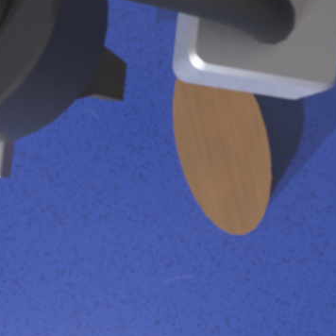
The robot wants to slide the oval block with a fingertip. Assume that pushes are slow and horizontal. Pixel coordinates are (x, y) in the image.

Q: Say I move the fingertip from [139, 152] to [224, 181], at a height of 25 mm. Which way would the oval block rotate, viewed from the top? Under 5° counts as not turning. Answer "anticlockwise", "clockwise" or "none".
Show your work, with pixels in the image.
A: In the image, it goes mostly right.
The center of mass is at [222, 143].
The push's line passes below the center of mass.
Pushing right, below the center of mass, turns it counterclockwise.
Answer: anticlockwise
